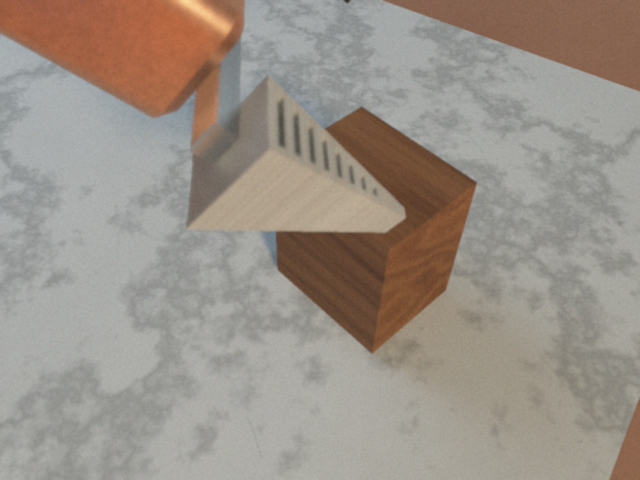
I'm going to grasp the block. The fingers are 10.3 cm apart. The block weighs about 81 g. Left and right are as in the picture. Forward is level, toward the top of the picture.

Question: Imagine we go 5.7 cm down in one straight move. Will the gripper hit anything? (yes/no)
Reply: no
